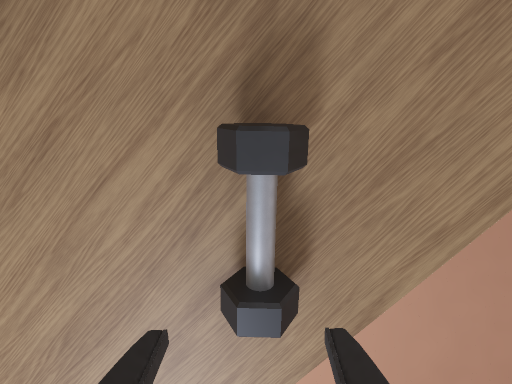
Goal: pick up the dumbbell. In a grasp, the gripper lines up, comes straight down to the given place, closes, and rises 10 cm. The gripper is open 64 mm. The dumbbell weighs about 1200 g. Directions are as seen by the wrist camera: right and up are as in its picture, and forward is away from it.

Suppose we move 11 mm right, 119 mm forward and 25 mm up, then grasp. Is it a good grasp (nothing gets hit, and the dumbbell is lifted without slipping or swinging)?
Yes.

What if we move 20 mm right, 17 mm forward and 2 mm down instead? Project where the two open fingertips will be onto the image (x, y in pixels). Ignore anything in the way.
(221, 323) and (358, 321)

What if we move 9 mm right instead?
(190, 335) and (346, 334)

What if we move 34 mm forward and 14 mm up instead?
(187, 278) and (309, 276)

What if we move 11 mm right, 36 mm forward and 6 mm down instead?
(209, 313) and (329, 312)

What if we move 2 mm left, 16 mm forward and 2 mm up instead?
(173, 315) and (311, 313)

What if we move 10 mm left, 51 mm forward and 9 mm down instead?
(177, 307) and (286, 306)

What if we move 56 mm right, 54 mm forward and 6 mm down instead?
(288, 300) and (396, 299)
